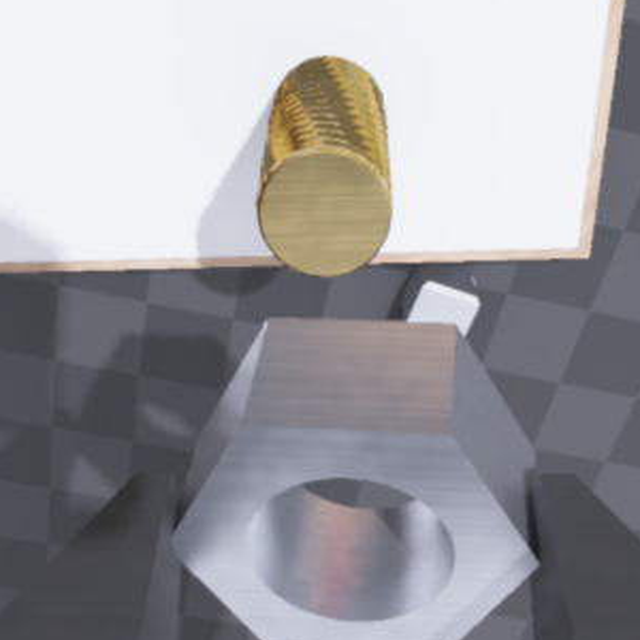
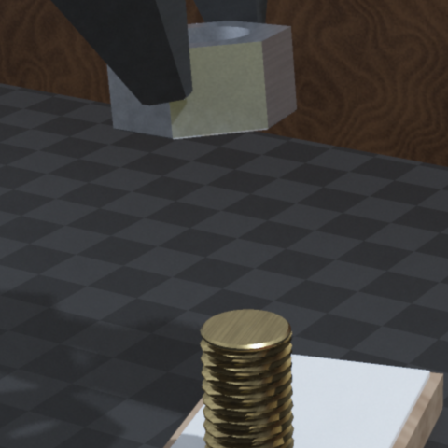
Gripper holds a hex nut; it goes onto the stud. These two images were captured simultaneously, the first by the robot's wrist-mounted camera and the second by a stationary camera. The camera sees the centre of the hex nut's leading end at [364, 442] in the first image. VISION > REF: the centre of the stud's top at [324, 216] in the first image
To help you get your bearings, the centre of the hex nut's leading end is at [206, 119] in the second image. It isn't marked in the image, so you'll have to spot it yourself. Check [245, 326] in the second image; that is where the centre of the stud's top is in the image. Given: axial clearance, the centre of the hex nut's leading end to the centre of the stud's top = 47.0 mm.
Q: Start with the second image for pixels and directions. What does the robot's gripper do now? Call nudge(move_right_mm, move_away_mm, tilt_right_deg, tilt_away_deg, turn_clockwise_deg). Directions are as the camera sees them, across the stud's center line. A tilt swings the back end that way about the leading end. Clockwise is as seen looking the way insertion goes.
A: nudge(6.7, 2.8, 3, -7, 0)
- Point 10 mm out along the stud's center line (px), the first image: [323, 248]
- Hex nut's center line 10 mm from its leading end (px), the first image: [356, 505]
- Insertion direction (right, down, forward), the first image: [0.00, -0.66, 0.75]
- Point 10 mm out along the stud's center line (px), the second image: [244, 283]
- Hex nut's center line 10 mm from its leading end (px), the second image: [202, 70]
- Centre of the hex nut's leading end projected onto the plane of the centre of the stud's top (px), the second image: [214, 333]
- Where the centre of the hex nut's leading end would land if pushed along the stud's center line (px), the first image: [359, 251]

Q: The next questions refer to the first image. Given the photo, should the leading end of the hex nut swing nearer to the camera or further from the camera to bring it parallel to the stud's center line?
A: Further

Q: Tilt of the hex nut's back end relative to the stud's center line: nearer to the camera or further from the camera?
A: Further
